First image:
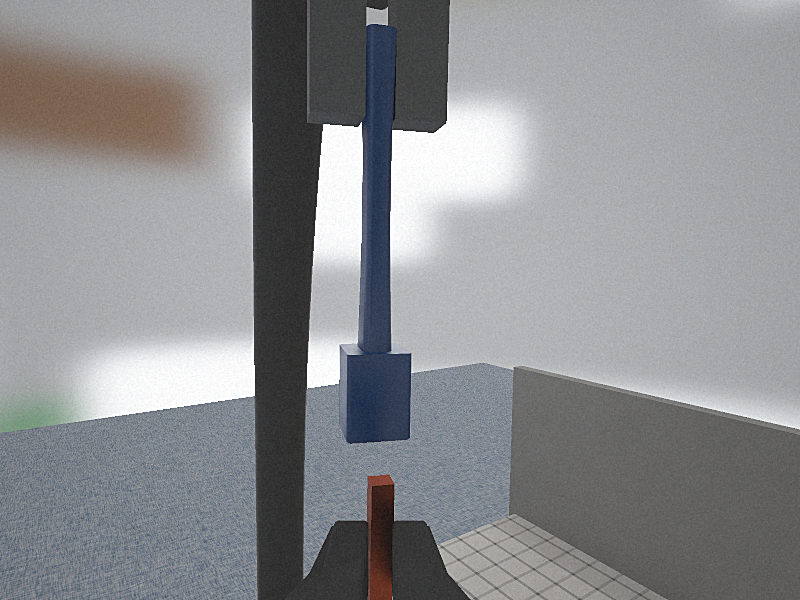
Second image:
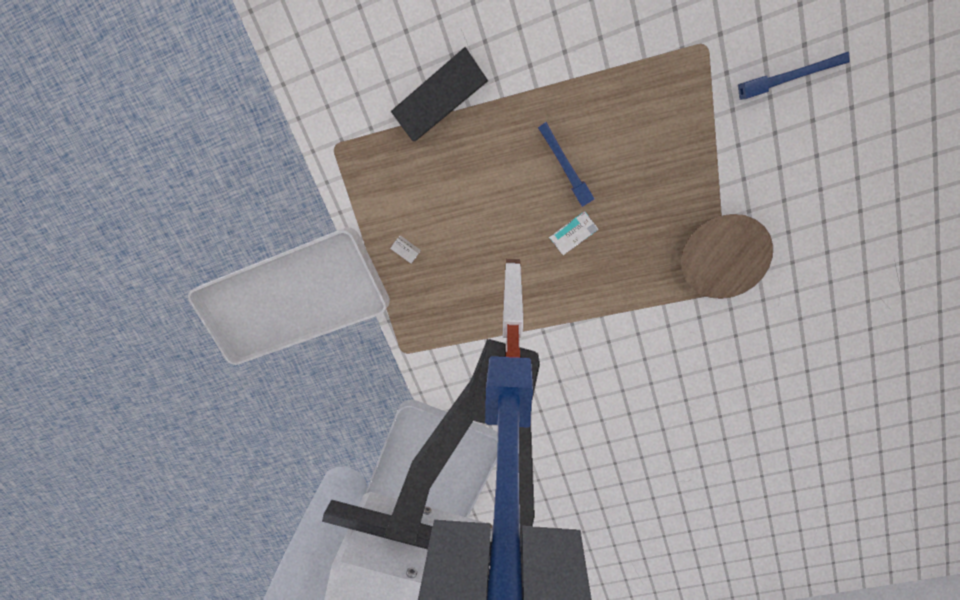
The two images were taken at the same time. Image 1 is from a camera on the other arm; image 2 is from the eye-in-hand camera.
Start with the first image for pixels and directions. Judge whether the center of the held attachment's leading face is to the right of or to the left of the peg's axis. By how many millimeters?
2.1 mm left
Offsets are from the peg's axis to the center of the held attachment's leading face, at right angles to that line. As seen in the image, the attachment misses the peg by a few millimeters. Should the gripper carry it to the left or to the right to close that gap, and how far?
To the right, 2.1 mm
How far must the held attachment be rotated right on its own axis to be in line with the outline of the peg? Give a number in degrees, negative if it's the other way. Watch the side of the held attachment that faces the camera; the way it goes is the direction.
0
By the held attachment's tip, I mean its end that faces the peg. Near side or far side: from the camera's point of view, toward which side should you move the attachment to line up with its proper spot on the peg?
Near side
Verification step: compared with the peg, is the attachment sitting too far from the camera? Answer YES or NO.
YES
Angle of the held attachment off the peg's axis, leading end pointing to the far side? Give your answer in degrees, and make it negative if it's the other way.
0
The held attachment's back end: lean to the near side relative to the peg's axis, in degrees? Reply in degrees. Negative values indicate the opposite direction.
0
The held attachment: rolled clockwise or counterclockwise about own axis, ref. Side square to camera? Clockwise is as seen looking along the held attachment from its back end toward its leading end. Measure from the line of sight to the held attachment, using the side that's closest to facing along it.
counterclockwise
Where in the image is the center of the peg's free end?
[380, 480]
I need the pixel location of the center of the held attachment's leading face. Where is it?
[372, 431]
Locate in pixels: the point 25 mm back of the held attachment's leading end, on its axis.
[374, 330]
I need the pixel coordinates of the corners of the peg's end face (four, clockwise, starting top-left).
[367, 476], [389, 474], [394, 484], [371, 486]
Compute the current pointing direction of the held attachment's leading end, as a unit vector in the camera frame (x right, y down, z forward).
[-0.02, 1.00, 0.09]
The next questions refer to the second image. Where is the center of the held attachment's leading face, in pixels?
[509, 375]
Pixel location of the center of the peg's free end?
[512, 369]
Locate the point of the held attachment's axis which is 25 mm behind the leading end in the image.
[508, 414]
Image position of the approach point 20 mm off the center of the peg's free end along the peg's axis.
[512, 396]
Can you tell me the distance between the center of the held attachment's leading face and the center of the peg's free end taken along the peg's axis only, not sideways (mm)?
11.0
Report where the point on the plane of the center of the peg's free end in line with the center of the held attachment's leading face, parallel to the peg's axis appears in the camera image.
[509, 361]
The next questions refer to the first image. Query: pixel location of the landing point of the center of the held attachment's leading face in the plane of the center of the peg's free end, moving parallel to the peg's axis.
[372, 474]
